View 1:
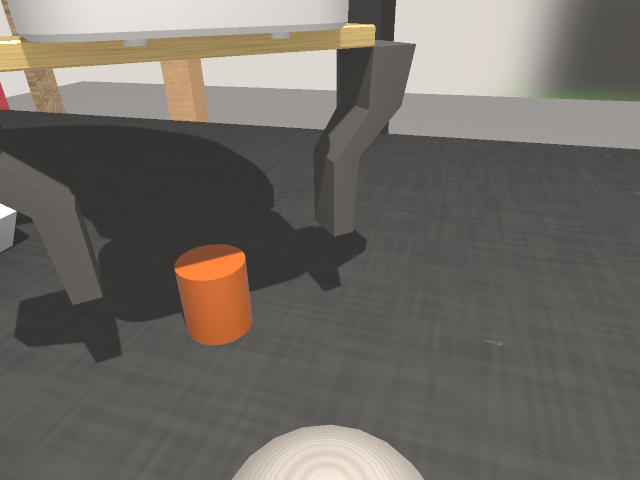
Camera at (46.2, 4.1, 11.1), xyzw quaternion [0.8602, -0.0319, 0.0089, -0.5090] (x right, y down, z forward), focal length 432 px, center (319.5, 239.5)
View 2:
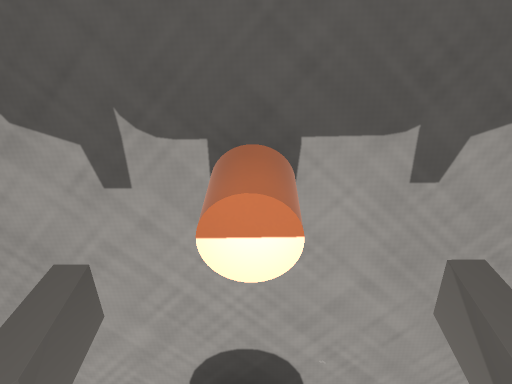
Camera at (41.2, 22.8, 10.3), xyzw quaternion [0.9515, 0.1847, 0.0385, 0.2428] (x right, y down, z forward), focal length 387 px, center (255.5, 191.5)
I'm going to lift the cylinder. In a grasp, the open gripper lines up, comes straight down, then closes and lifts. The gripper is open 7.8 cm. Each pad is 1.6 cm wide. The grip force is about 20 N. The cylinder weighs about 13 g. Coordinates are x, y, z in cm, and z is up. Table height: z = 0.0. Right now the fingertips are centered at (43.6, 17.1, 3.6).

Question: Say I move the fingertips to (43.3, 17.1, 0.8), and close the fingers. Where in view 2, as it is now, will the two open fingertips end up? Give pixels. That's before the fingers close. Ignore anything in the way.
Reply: (120, 223) and (390, 219)

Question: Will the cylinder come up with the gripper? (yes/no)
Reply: yes

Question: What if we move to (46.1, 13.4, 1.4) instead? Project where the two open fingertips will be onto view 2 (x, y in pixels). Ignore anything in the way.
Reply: (175, 346) and (410, 344)

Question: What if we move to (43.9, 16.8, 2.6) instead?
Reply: (119, 277) and (426, 274)

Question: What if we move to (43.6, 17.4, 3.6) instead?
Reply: (99, 282) and (447, 279)

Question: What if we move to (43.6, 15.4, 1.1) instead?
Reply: (117, 274) and (373, 271)

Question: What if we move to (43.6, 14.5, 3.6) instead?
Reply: (78, 363) and (378, 361)
